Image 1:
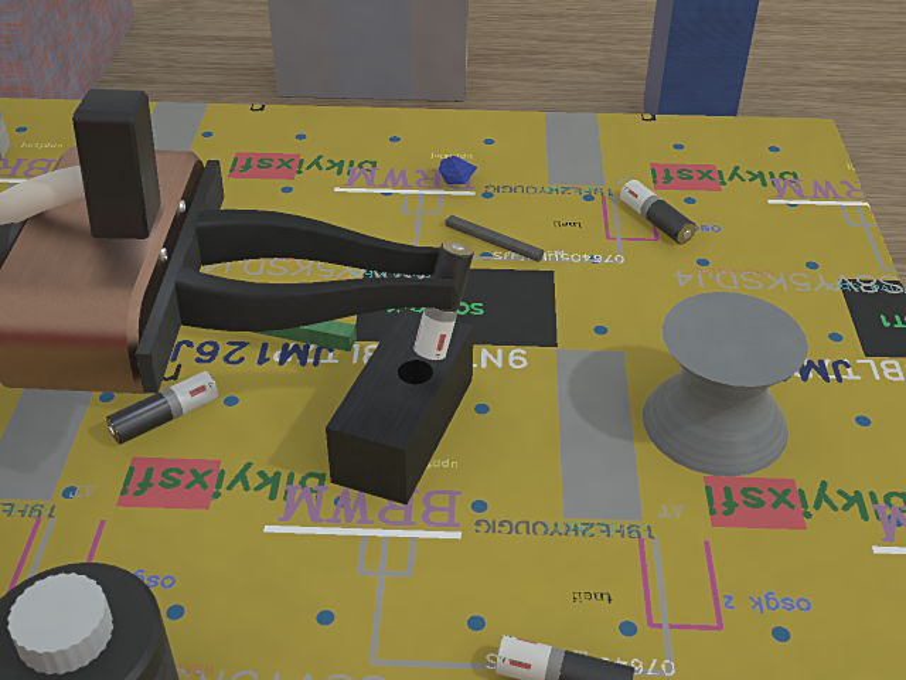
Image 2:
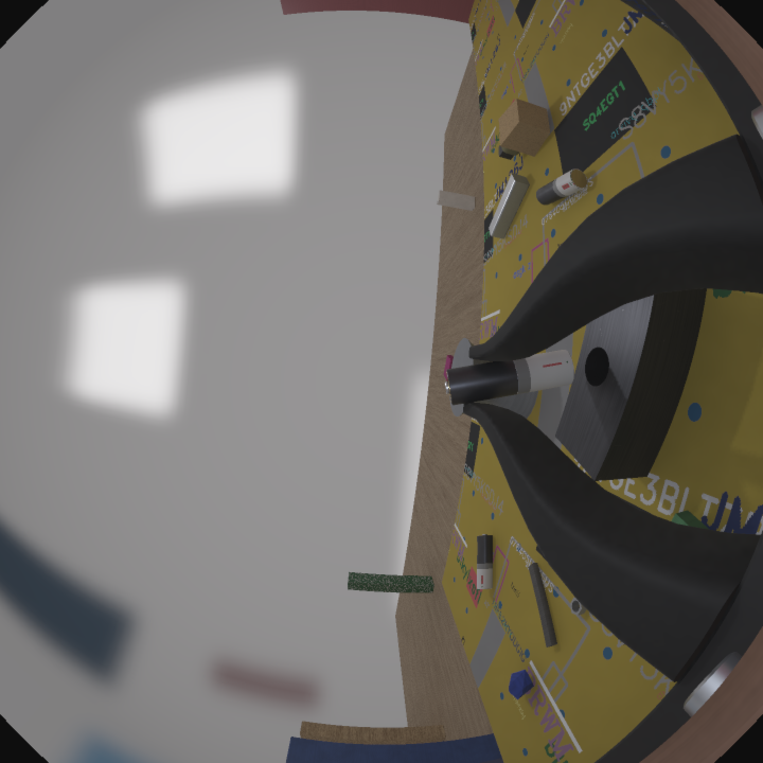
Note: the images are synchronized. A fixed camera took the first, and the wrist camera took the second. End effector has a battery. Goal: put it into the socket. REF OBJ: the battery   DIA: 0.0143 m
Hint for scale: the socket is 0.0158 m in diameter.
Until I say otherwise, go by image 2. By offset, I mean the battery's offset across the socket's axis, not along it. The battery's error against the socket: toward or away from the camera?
Away
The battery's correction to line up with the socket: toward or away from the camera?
Toward
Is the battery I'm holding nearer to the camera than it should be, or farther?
It's farther than it should be.
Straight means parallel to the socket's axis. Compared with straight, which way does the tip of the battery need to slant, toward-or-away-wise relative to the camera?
Away from the camera
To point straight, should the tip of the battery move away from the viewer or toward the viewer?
away
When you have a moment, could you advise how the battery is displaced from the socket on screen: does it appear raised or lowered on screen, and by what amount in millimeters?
Lowered, 2.0 mm
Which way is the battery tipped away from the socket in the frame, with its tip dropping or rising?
rising
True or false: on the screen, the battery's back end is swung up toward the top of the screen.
False
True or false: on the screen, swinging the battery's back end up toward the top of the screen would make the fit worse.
False
